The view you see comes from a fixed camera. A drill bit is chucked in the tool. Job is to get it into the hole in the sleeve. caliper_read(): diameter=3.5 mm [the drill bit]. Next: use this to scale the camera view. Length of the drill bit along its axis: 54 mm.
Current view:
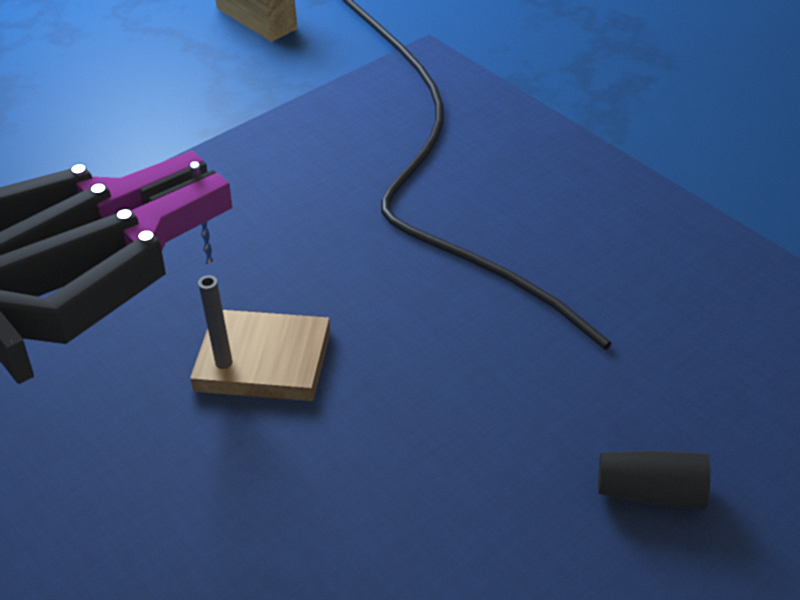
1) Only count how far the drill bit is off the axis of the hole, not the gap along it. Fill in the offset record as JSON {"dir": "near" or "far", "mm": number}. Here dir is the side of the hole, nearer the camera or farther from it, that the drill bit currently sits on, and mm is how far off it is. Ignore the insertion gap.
{"dir": "far", "mm": 0.9}
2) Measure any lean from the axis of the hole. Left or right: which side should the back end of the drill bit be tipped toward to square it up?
Left
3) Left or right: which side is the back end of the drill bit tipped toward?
Right
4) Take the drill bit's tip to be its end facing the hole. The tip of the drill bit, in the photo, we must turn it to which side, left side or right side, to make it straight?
right
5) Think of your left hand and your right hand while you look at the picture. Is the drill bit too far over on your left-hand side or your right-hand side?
It's too far over on the right-hand side.
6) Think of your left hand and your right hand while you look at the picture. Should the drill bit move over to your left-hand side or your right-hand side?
It should move over to the left-hand side.
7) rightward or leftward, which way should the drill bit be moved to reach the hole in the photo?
leftward
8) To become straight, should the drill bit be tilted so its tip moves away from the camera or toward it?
It should be tilted so its tip moves toward the camera.
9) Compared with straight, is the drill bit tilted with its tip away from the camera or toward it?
It's tilted with its tip away from the camera.
